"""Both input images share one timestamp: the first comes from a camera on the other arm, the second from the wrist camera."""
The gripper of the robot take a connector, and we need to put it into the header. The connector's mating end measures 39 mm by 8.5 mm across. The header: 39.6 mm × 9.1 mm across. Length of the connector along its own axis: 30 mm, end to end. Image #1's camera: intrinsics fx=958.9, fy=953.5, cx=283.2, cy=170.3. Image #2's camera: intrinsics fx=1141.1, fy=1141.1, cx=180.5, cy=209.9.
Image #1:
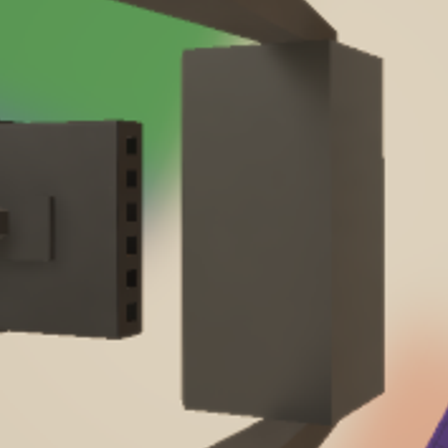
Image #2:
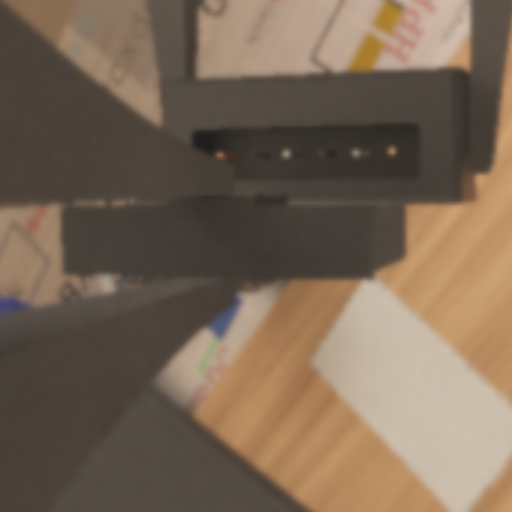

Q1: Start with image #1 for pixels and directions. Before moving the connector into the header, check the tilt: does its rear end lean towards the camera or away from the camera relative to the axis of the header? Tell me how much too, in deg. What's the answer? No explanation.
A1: 0°
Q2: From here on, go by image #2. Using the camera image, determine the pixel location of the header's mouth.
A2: (301, 153)
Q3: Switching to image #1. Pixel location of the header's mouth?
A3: (220, 223)
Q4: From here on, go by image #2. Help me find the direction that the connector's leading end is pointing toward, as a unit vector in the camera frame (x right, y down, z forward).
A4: [0.35, -0.03, 0.94]
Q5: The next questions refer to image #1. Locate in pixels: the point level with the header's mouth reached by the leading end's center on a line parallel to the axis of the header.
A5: (254, 231)
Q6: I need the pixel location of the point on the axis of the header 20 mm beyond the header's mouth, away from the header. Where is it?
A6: (114, 221)
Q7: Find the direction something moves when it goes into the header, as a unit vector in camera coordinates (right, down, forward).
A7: [0.91, -0.01, -0.41]
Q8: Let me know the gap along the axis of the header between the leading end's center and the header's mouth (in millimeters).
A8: 24.6 mm
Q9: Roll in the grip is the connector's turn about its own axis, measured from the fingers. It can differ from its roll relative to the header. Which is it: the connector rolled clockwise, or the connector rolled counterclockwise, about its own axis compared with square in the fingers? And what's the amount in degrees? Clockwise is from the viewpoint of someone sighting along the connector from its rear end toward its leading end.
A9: 0°
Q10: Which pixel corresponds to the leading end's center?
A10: (131, 228)
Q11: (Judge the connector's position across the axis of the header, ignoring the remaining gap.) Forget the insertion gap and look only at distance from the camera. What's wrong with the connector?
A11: Too far from the camera.
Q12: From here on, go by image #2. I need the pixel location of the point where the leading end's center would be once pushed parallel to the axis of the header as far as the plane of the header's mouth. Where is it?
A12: (313, 224)
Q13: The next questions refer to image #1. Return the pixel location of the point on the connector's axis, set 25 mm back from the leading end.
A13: (20, 226)
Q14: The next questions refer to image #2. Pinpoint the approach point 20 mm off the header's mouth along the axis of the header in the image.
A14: (269, 150)
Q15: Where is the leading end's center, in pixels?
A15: (273, 230)
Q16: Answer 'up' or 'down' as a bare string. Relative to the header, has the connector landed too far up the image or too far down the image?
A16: down
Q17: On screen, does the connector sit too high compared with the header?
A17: No
